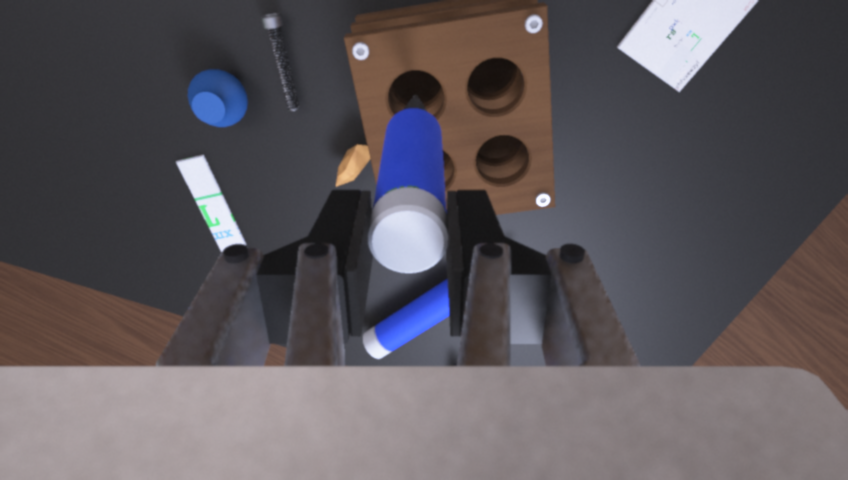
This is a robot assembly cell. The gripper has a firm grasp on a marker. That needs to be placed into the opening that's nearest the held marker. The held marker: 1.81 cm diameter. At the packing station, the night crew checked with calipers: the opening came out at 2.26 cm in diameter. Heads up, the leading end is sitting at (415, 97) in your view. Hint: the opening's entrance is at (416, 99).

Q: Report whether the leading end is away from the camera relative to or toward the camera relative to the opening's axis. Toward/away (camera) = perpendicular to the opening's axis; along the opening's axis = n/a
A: toward
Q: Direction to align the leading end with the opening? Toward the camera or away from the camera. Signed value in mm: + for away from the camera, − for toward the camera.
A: 3
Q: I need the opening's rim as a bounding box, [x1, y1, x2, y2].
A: [387, 70, 444, 126]
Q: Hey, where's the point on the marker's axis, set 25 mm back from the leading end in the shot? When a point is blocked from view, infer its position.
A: (414, 119)
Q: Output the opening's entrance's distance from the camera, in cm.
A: 23.2 cm
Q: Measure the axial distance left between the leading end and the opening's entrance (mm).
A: 7
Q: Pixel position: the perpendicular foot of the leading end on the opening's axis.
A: (415, 105)
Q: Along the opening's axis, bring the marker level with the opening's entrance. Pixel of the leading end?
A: (416, 91)
